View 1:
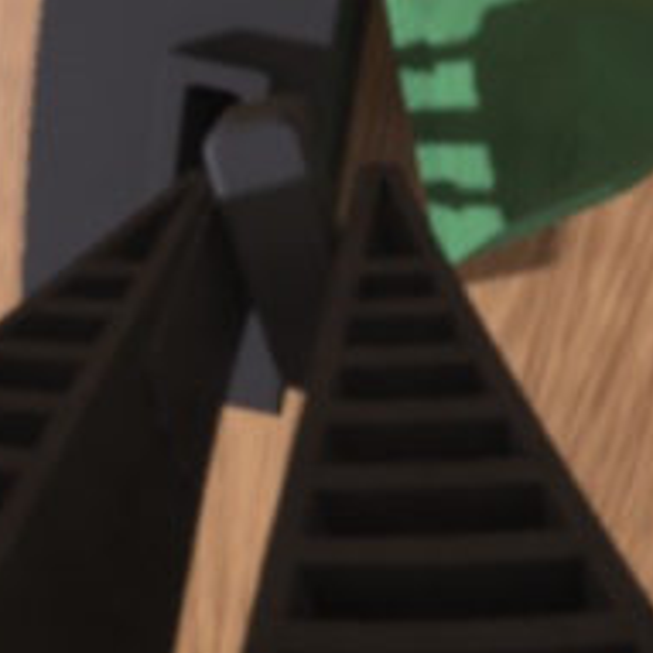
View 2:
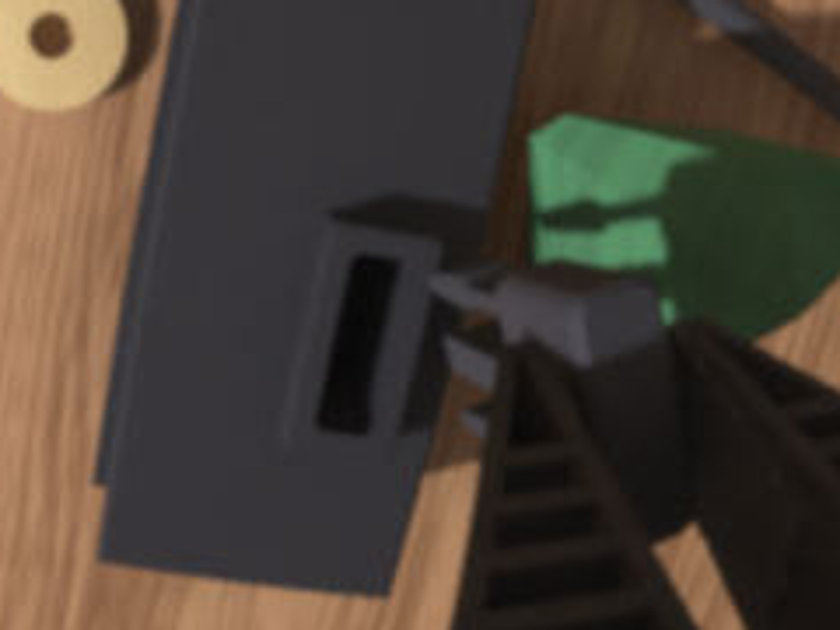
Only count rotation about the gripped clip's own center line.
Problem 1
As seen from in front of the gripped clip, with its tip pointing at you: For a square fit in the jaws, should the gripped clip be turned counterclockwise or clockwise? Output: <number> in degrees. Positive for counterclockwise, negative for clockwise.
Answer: +11
